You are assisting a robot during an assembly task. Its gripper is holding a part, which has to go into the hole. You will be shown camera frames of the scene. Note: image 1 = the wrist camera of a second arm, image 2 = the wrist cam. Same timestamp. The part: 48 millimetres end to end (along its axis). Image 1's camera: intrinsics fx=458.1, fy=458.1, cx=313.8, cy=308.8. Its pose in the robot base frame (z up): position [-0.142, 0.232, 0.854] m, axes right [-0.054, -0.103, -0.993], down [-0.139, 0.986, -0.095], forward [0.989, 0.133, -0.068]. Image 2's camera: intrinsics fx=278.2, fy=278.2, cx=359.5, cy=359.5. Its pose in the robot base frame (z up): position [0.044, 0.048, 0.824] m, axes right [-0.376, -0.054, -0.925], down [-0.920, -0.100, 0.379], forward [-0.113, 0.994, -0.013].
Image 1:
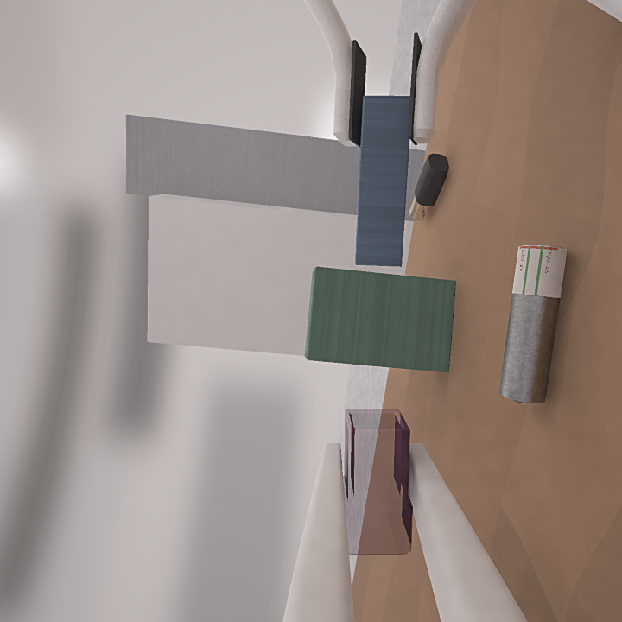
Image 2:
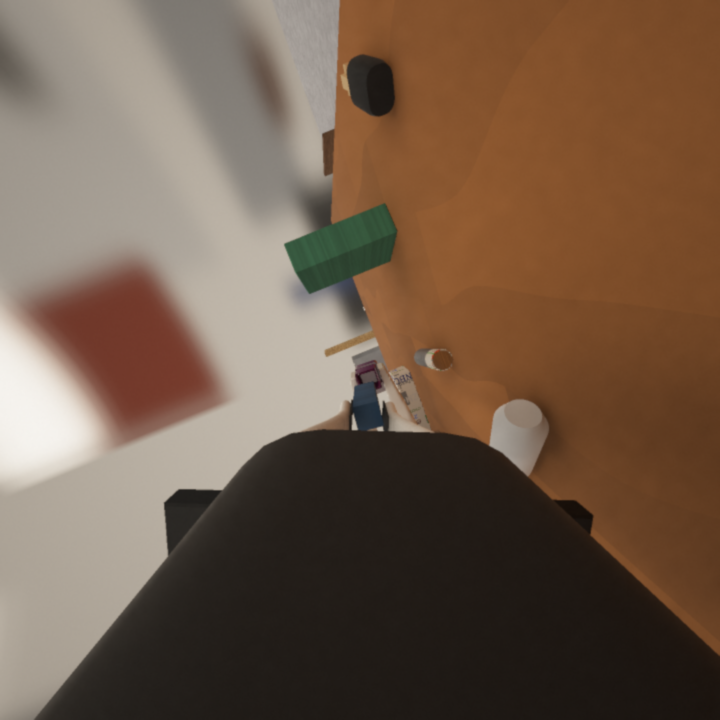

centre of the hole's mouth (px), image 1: (375, 419)
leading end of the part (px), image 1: (377, 264)
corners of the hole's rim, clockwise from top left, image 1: (351, 410), (394, 410), (403, 428), (354, 428)
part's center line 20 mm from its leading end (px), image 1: (380, 199)
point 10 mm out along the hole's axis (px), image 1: (376, 389)
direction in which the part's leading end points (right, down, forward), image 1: [-0.03, 0.99, 0.15]
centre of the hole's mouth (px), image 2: (368, 381)
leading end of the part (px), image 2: (366, 393)
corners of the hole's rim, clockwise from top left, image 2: (357, 375), (373, 370), (379, 386), (363, 391)
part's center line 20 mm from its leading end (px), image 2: (366, 401)
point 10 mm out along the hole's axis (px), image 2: (368, 383)
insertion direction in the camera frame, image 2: [0.04, -0.14, 0.99]
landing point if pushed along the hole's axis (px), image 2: (367, 378)
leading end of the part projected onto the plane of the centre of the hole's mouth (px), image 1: (374, 416)
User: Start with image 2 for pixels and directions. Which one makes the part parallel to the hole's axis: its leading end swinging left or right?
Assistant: right
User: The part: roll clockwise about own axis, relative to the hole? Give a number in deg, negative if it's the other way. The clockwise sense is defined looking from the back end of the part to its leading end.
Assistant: 4
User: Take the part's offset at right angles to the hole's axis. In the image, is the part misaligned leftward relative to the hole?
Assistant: Yes
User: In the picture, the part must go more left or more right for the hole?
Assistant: More right
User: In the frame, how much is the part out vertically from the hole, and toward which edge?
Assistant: 2.5 mm, toward the top edge
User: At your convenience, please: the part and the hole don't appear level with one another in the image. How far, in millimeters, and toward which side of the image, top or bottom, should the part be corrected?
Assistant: Toward the bottom, 2.5 mm
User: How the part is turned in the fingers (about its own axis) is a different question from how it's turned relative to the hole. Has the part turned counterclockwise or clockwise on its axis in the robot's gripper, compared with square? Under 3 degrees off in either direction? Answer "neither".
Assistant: counterclockwise
